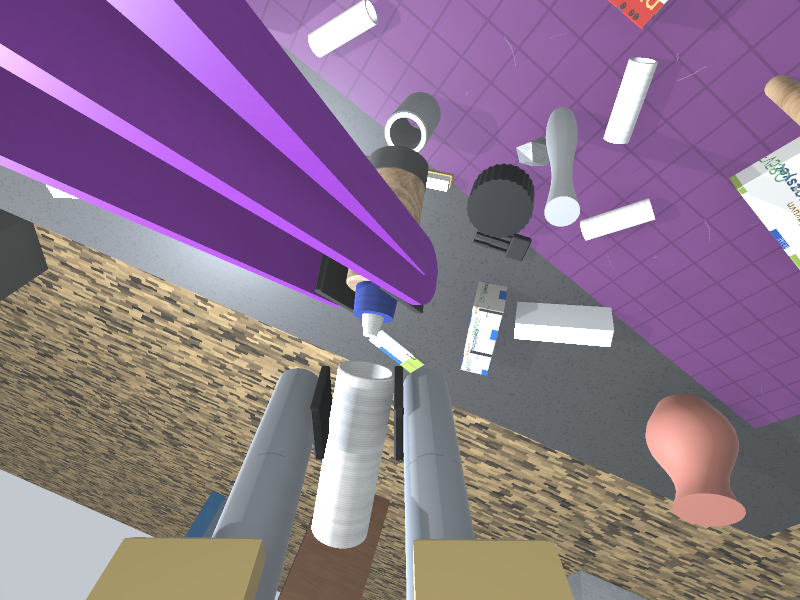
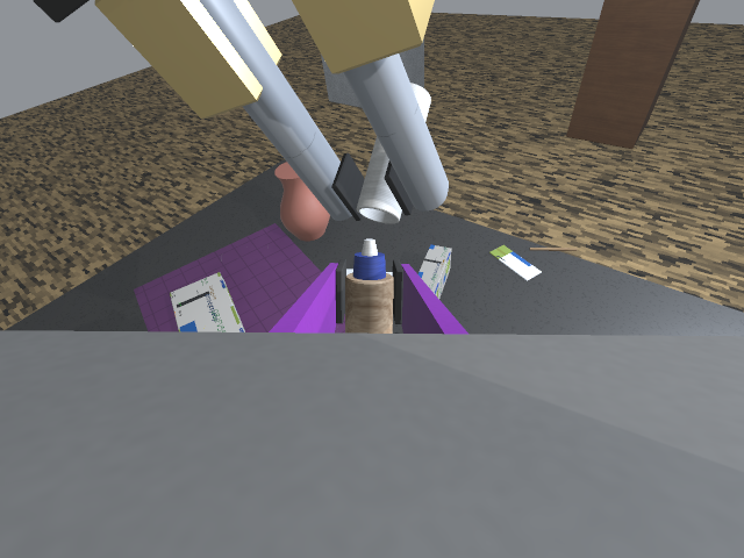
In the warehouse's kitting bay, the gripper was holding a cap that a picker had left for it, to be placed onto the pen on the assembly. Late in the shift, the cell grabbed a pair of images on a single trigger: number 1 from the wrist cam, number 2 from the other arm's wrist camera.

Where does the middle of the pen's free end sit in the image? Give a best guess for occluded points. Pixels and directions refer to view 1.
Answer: (369, 335)
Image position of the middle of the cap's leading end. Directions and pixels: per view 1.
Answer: (367, 369)
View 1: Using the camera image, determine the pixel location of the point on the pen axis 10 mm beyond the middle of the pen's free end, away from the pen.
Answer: (363, 373)
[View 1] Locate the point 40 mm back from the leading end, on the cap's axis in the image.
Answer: (344, 501)
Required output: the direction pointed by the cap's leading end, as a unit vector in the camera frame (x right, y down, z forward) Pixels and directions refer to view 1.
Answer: [0.18, -0.97, -0.15]
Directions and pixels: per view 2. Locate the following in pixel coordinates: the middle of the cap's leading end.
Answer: (377, 215)
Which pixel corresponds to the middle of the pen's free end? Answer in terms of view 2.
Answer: (369, 239)
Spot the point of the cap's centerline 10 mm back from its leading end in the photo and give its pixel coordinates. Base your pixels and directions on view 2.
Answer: (384, 190)
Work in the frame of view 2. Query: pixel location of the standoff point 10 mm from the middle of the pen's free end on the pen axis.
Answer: (370, 211)
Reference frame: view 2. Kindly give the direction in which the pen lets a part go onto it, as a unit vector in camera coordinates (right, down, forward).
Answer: [-0.01, 0.97, 0.25]
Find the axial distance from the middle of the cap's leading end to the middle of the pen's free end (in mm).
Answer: 7.9 mm
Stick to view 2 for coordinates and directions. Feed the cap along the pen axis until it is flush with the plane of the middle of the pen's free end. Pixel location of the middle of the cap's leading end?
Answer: (377, 237)
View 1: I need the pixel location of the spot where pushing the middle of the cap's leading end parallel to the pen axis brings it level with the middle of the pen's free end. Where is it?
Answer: (372, 341)
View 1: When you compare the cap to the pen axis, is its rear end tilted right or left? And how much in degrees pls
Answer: left, 1°
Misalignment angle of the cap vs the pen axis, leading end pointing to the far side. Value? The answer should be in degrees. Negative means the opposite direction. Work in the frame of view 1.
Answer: -26
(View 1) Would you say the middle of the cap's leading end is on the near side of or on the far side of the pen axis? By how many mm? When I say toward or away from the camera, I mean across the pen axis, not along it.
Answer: far side, 6.5 mm
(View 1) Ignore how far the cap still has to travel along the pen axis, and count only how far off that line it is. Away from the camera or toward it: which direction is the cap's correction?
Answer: Toward the camera.
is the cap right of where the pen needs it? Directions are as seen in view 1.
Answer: yes
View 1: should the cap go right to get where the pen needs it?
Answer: no
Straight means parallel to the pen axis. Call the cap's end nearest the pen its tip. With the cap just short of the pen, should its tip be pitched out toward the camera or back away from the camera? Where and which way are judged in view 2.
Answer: Back away from the camera
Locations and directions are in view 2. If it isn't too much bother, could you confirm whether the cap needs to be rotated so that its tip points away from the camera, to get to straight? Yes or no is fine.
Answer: Yes
